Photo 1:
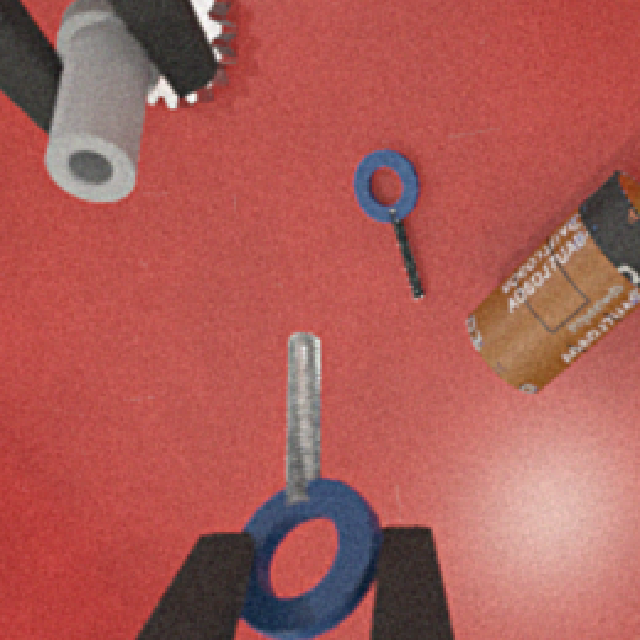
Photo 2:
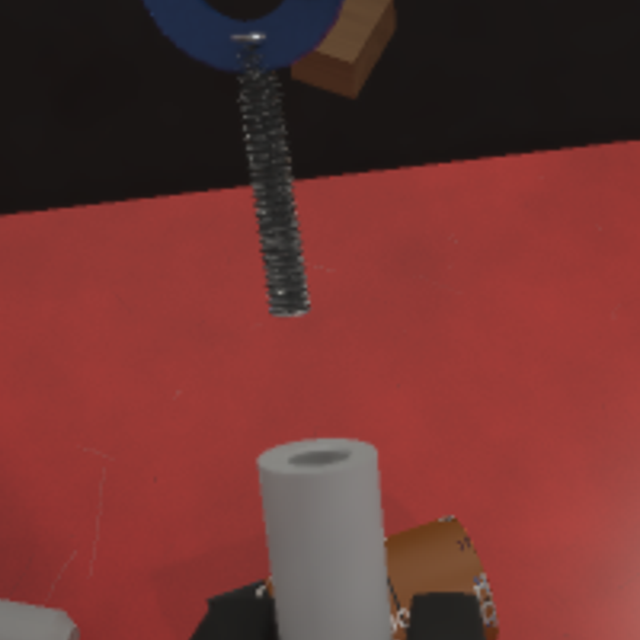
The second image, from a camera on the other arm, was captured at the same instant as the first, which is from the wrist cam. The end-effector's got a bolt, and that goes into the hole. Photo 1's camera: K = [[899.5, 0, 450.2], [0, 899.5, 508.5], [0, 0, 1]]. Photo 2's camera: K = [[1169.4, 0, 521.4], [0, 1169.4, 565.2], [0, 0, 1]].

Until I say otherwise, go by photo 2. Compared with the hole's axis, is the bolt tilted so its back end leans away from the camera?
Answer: No
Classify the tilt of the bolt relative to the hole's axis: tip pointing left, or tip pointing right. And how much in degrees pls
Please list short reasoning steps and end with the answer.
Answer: Tip at (290, 313)
30 mm back along its center line: (250, 27)
If it were straight, that would be at (259, 26)
The difference has a component of 9.6 px left
At about 9.72 px/mm, that's 9.6 / 9.72 = 1.0 mm
Its back end leans asin(1.0 / 30) = 2° that way, so its tip points right
=> 2° right
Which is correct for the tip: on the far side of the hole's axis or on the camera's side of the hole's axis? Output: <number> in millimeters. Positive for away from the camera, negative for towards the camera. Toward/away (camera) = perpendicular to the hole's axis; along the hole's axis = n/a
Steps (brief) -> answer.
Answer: Photo 2: tip at (290, 313), hole at (317, 455)
Photo 1: tip at (304, 342), hole at (91, 169)
Let g be the gap along the axis, d the offset away from photo 2's camera, and s the offset to the right in photo 2
s ≈ -1.1 mm
In photo 2 it looks 16.5 mm out along the axis: 0.96 g + 0.29 d = 16.5
In photo 1 it looks 32.7 mm across the axis (right is positive): 0.89 d - 0.45 s = 32.7
Solving: g = 6.3 mm, d = 36.2 mm
=> 36.2
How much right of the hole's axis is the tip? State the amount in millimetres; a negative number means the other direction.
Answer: -1.1
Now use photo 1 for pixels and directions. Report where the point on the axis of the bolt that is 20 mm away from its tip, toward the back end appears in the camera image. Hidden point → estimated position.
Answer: (303, 451)
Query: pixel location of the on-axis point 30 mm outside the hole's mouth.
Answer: (58, 361)
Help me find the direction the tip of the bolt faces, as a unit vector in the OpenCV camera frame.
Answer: [-0.08, -0.86, 0.51]
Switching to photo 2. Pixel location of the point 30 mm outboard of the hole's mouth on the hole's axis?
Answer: (279, 94)
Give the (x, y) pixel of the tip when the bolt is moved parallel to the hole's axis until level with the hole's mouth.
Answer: (296, 368)
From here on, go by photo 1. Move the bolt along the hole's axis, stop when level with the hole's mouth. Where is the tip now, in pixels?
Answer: (304, 309)
